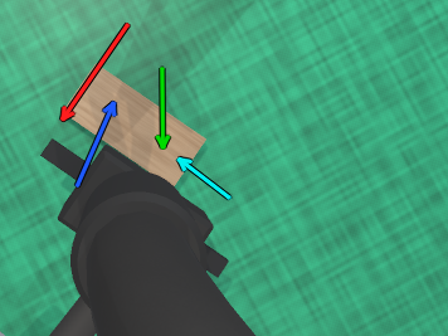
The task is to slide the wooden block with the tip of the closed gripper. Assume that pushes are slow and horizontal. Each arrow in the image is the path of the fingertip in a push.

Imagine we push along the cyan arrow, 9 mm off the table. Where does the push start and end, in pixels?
From [229, 197] to [179, 159]

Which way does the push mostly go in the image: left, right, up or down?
left

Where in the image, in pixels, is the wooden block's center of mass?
[134, 124]

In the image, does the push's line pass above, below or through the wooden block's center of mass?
Through it

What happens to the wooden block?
It slides along with almost no turn.
